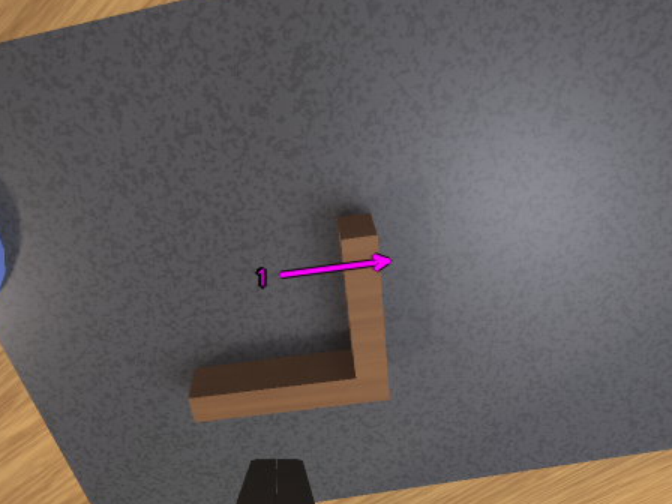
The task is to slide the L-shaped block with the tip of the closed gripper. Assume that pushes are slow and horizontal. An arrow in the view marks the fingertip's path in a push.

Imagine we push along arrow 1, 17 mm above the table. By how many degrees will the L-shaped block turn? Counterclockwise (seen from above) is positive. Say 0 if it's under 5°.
-21
